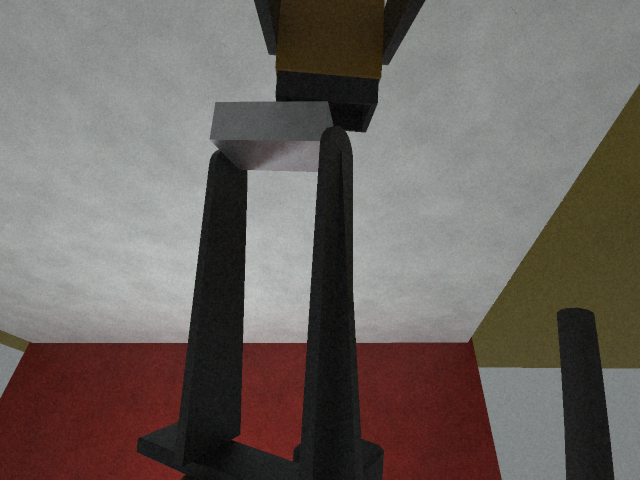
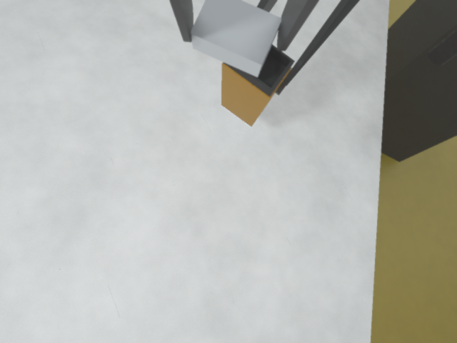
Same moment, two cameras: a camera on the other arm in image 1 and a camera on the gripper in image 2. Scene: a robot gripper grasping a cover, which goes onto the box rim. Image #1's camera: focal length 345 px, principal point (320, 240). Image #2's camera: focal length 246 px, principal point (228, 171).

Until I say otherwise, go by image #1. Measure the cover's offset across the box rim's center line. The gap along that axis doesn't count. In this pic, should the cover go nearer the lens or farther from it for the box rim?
Nearer

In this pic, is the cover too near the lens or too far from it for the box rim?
Too far

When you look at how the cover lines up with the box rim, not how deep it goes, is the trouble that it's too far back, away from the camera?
Yes

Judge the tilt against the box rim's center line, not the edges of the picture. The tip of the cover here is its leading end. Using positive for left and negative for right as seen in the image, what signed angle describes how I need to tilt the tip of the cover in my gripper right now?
1.8°

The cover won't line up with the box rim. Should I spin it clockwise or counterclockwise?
Spin it 11.9° clockwise.

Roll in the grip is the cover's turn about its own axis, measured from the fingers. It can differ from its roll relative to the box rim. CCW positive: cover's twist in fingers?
-19.8°

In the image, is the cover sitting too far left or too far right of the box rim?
Left

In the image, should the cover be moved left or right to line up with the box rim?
Right

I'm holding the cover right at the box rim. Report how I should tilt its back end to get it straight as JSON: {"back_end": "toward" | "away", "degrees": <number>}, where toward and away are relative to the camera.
{"back_end": "away", "degrees": 1.9}

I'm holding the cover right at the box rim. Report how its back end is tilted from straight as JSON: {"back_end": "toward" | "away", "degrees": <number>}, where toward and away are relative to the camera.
{"back_end": "toward", "degrees": 1.9}

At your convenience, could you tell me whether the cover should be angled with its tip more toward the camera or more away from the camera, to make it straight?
Toward
